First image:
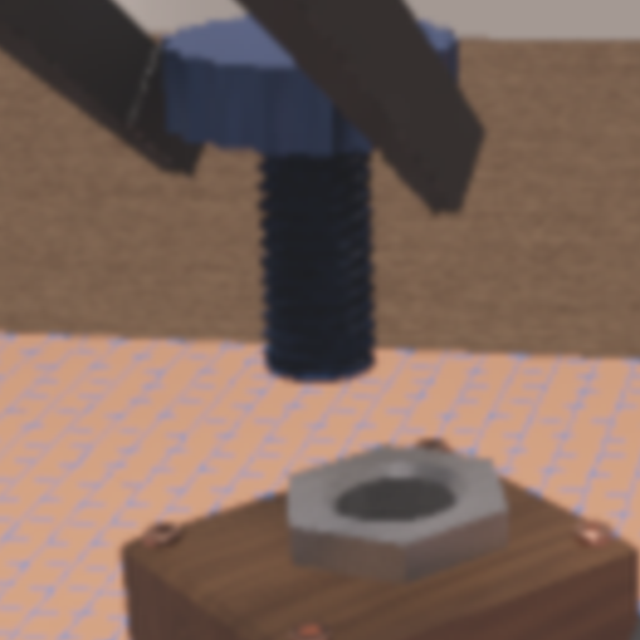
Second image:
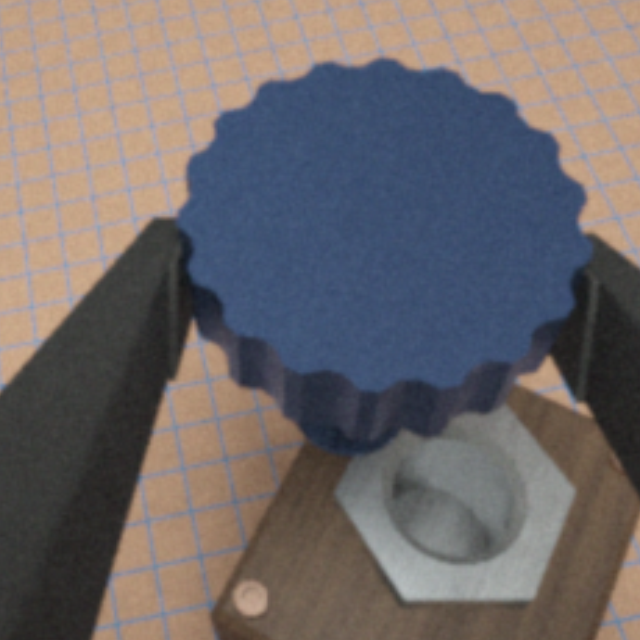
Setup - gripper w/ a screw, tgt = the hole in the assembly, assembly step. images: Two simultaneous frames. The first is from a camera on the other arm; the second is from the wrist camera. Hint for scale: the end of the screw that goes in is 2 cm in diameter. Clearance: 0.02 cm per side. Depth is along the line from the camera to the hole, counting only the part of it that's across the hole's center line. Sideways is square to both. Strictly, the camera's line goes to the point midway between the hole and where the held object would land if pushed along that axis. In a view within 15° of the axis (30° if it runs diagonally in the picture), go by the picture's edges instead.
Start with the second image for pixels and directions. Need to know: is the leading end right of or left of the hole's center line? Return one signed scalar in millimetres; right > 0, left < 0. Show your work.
Leading end at (347, 402), hole at (453, 492)
Gap along the axis ≈ 16.2 mm
Pushed straight in, it lands at (343, 437)
Its miss has a component of 121.6 px left
Scale that way ≈ 5.92 px/mm
Offset = 121.6 / 5.92 = 20.5 mm
Final answer: -20.5
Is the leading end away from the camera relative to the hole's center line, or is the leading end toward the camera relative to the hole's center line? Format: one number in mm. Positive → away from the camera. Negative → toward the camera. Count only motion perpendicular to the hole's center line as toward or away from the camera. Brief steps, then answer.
The second image: leading end at (347, 402), hole at (453, 492)
The first image: leading end at (320, 366), hole at (394, 491)
Let g be the gap along the axis, d the offset away from the second image's camera, and s the offset to the right in the second image
s ≈ -20.6 mm
In the second image it looks 5.2 mm out along the axis: 0.34 g + 0.93 d + 0.16 s = 5.2
In the first image it looks 21.9 mm out along the axis: 0.91 g + 0.28 d - 0.3 s = 21.9
Solving: g = 16.3 mm, d = 3.2 mm
Final answer: 3.2
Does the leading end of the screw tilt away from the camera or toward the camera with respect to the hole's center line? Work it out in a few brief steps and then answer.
Leading end at (347, 402)
50 mm back along its center line: (374, 234)
If it were straight, that would be at (367, 245)
The difference has a component of 12.3 px away from the camera
At about 6.93 px/mm, that's 12.3 / 6.93 = 1.8 mm
Its top leans asin(1.8 / 50) = 2° that way, so its leading end points toward the camera
Final answer: toward
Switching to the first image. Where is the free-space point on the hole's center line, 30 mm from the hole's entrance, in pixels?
(385, 320)
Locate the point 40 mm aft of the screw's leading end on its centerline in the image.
(313, 136)
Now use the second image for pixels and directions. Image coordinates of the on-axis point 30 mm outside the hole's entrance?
(482, 429)
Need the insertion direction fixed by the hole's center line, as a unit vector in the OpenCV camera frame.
[0.10, 0.54, 0.84]
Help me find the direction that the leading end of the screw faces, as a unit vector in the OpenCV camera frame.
[0.08, 0.57, 0.82]
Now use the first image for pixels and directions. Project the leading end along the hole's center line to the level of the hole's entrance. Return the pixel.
(325, 453)
